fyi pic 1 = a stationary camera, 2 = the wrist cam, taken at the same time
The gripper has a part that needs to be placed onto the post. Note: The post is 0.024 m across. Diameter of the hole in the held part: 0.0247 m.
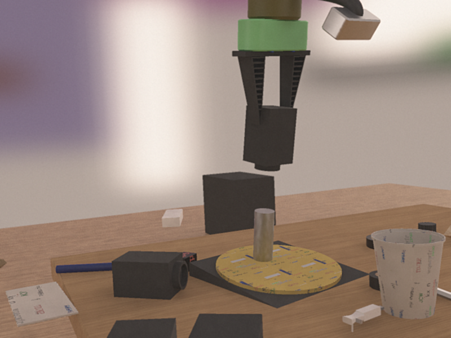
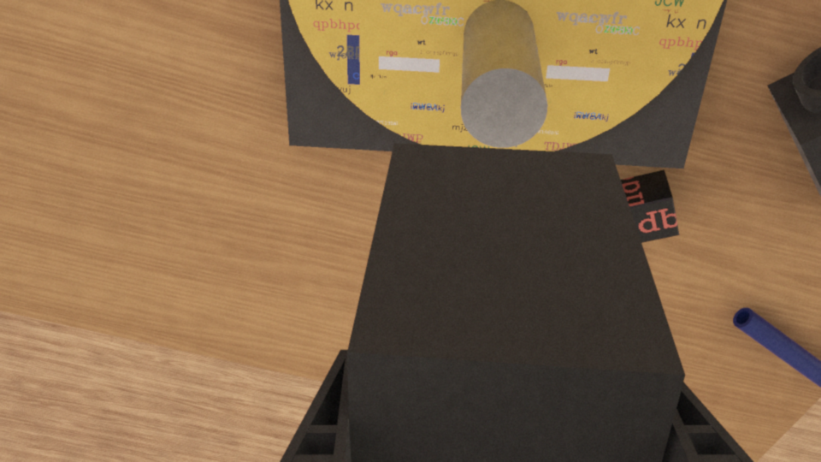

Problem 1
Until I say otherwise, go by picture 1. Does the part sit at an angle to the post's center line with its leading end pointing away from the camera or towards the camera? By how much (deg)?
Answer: 1.4° away
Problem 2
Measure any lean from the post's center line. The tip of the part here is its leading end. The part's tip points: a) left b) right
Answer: a
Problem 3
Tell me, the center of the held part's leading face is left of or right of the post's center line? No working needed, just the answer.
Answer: right
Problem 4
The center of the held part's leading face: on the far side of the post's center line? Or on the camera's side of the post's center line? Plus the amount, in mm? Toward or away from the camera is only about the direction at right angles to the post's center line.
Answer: 4 mm to the far side
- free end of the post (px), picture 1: (264, 210)
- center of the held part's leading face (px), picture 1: (267, 168)
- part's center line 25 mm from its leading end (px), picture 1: (268, 148)
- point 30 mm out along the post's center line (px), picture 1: (265, 186)
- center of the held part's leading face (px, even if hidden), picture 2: (494, 212)
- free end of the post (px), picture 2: (503, 109)
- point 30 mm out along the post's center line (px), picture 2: (507, 161)
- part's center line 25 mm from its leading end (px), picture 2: (495, 276)
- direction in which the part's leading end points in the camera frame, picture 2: [0.08, -0.52, 0.85]
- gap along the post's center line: 51 mm
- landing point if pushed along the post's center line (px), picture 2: (490, 115)
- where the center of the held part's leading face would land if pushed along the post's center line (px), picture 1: (265, 210)
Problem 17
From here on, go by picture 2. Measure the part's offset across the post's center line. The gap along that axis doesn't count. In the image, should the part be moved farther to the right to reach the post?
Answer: Yes
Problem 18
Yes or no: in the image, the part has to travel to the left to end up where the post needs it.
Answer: No
